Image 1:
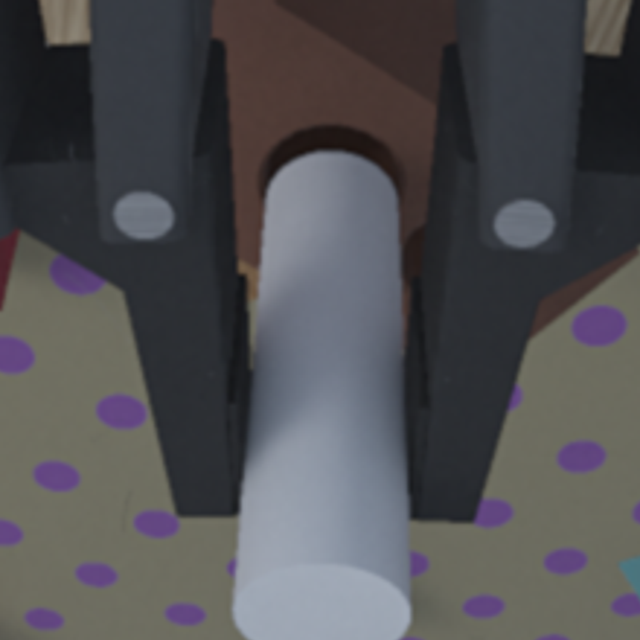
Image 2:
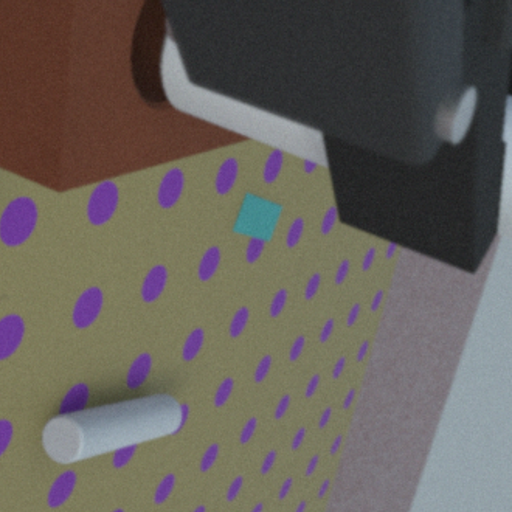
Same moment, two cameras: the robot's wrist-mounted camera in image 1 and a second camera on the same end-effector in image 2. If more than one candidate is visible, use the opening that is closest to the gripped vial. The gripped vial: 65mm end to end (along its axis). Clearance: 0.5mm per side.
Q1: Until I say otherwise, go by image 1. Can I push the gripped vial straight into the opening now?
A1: Yes. It's lined up and straight, so guide it straight in.
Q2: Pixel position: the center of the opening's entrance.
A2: (332, 184)
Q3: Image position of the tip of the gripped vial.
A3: (332, 200)
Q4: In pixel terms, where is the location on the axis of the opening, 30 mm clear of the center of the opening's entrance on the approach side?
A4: (330, 335)
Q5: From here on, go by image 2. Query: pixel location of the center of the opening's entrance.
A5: (174, 42)
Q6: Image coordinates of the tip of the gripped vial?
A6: (193, 50)
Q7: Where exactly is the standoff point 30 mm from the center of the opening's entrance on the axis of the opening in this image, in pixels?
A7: (359, 109)
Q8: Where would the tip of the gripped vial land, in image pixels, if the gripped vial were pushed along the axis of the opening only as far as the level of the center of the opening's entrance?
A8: (175, 44)
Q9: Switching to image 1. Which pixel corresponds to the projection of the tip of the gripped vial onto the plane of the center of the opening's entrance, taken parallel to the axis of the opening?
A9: (332, 186)
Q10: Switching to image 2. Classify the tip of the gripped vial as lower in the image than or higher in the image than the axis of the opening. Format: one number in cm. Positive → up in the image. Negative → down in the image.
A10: -0.03
